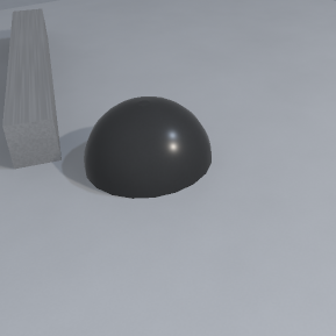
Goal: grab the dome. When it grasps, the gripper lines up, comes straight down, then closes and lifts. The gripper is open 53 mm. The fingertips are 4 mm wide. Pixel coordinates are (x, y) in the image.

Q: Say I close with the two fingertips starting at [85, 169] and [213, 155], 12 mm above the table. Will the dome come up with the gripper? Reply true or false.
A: false
